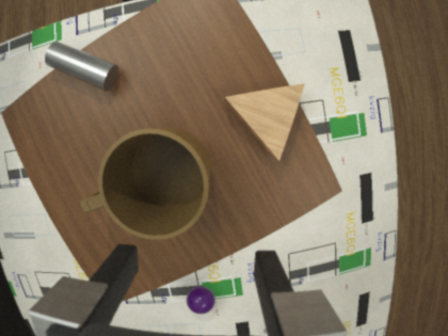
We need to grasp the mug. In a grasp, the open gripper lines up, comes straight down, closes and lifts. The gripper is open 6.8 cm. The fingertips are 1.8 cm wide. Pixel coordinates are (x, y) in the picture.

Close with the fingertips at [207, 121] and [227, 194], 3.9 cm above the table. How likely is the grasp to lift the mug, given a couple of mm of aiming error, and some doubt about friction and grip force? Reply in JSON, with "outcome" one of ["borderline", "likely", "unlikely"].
{"outcome": "unlikely"}
